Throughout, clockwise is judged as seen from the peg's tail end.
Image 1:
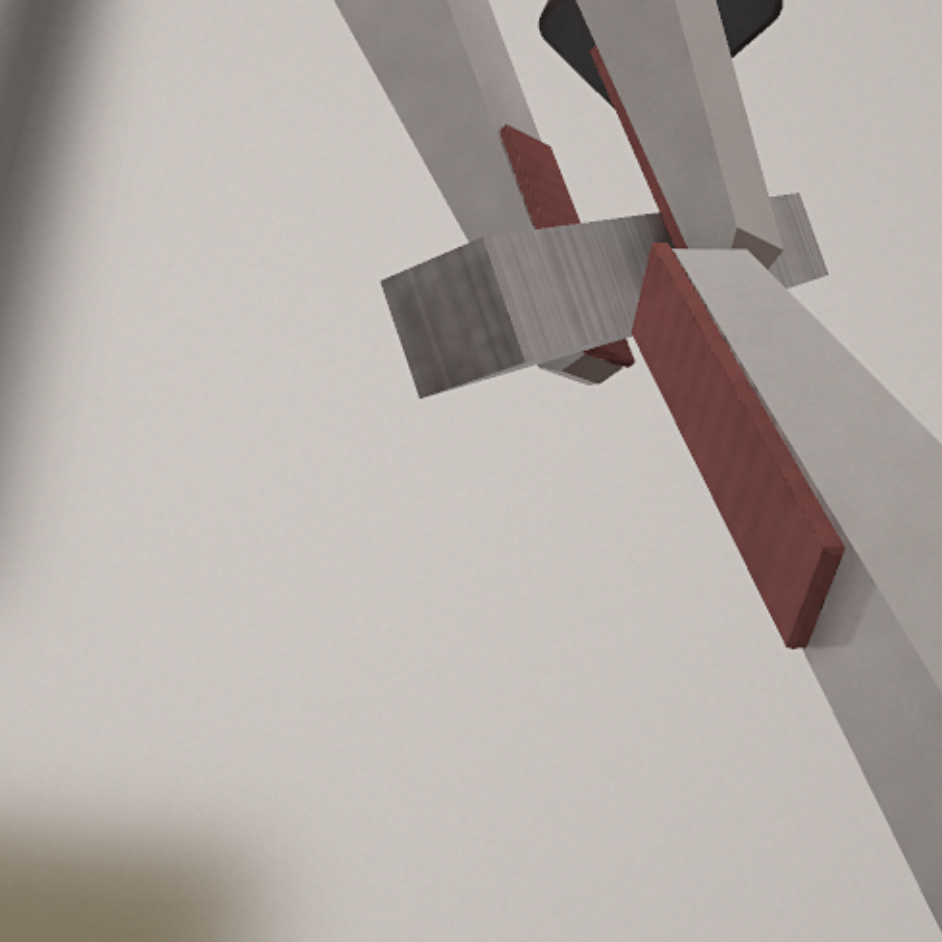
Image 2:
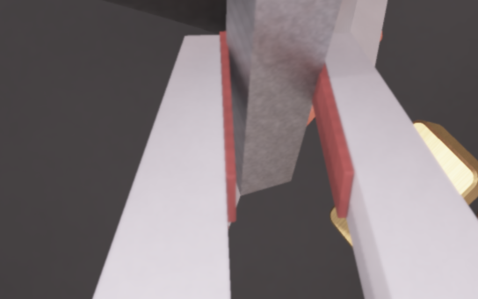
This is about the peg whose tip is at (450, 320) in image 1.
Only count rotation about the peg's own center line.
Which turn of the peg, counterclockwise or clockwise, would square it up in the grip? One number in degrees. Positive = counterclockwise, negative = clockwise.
-15
